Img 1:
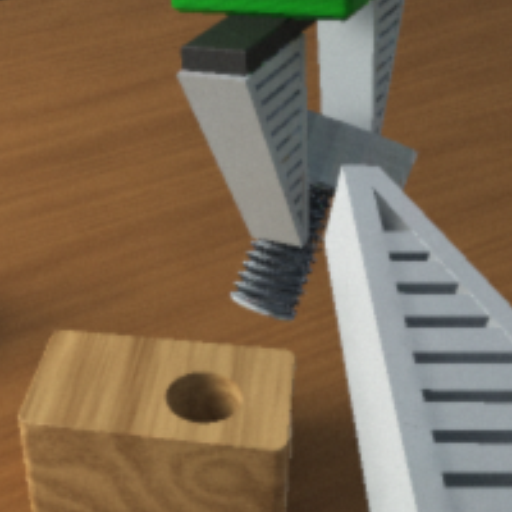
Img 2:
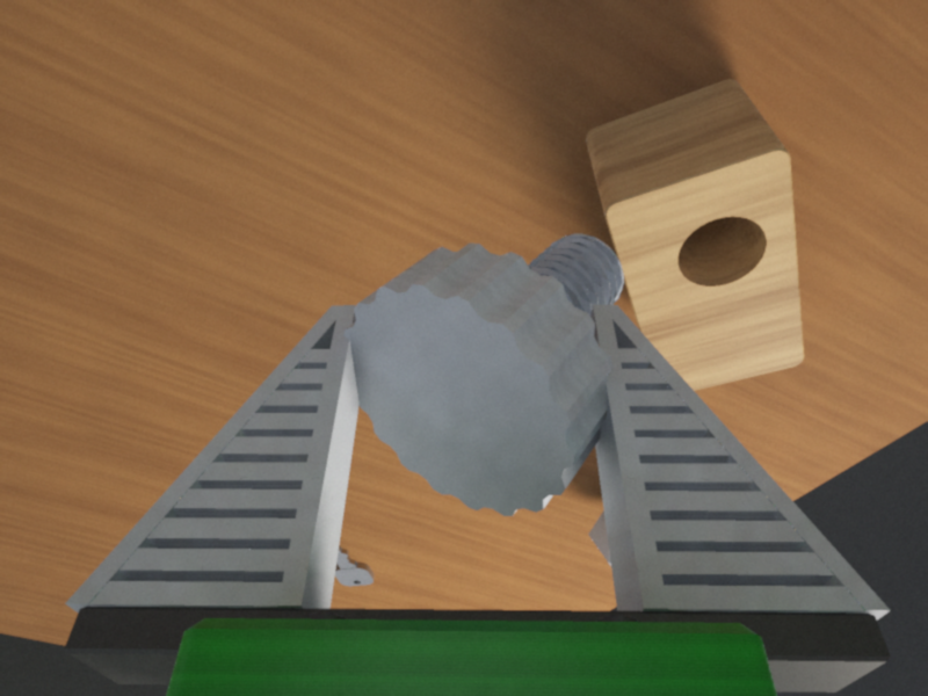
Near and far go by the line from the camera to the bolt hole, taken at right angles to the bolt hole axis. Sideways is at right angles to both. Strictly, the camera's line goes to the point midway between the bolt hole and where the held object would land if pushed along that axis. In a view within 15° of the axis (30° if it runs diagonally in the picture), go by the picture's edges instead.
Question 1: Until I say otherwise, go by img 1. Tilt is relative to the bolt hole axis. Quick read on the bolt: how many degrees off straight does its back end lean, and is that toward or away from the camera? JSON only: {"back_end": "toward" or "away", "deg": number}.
{"back_end": "away", "deg": 27}
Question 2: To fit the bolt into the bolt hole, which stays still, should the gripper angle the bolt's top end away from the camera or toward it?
Angle the top end 27 degrees toward the camera.
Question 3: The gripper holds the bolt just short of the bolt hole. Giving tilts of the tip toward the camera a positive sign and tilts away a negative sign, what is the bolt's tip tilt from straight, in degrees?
+27°
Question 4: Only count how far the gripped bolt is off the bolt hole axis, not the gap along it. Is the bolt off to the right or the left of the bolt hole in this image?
The right
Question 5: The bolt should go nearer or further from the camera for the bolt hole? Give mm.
Nearer, 29.7 mm.
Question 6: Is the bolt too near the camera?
No
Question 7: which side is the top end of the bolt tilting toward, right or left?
right
